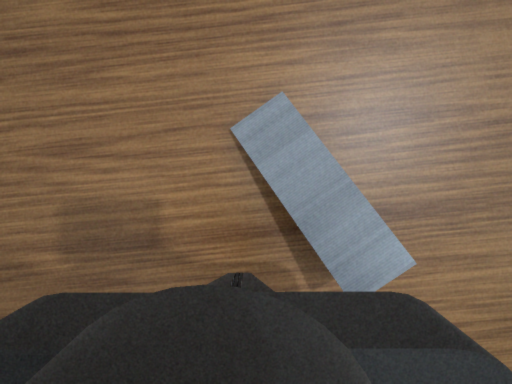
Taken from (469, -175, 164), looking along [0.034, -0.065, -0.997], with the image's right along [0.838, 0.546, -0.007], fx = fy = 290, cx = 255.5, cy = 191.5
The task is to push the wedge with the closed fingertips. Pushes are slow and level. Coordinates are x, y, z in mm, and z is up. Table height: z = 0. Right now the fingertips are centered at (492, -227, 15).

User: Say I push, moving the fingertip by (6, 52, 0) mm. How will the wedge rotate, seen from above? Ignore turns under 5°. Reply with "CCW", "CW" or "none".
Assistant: CW

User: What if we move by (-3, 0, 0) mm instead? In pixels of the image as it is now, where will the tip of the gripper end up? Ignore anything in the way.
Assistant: (234, 273)

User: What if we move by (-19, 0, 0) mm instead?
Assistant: (209, 257)
